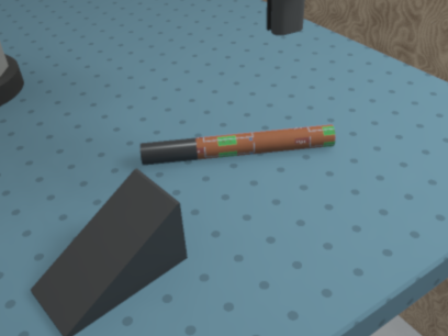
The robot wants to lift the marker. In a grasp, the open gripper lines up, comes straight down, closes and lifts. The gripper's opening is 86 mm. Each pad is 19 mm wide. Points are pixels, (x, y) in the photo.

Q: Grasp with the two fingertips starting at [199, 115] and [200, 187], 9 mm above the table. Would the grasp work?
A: Yes.
